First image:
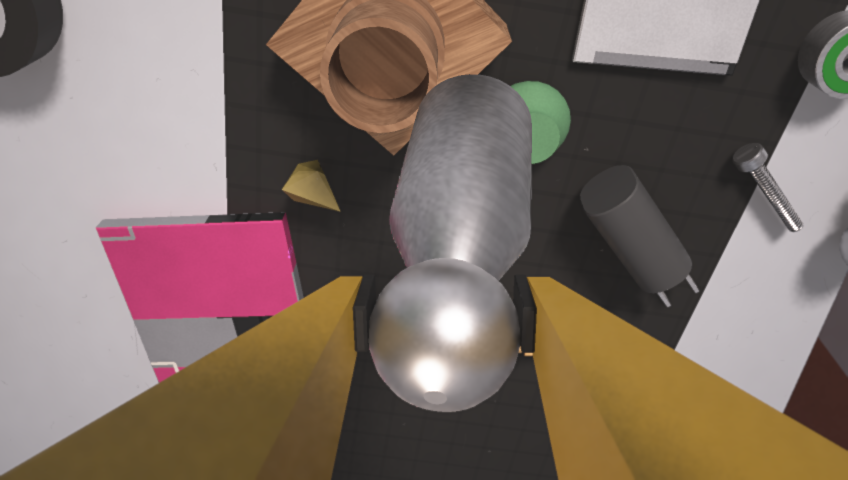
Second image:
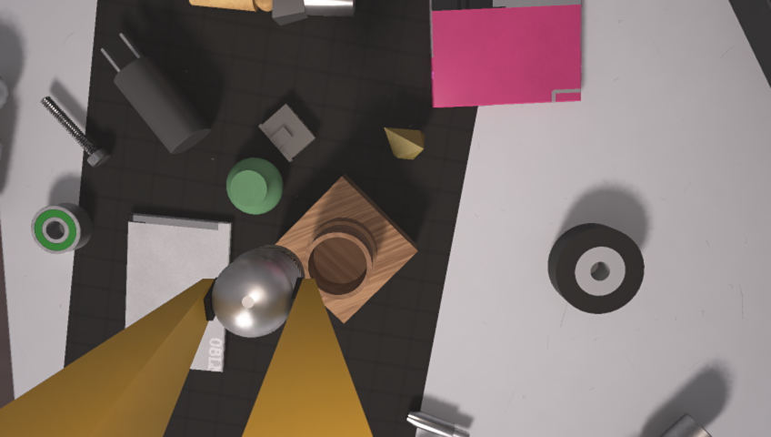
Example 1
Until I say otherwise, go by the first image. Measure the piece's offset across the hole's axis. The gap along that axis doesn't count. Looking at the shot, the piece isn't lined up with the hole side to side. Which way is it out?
Right

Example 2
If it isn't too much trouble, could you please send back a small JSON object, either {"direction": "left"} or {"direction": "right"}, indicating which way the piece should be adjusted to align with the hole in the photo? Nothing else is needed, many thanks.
{"direction": "left"}

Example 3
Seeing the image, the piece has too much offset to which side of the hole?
The right

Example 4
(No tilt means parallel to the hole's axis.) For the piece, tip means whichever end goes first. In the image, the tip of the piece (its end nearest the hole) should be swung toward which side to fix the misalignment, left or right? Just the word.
left

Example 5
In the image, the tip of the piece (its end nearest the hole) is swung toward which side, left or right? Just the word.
right

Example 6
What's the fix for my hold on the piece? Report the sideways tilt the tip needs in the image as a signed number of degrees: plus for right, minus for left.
-5.3°

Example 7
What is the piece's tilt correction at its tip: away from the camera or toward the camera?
The tip needs 9.5° away from the camera.
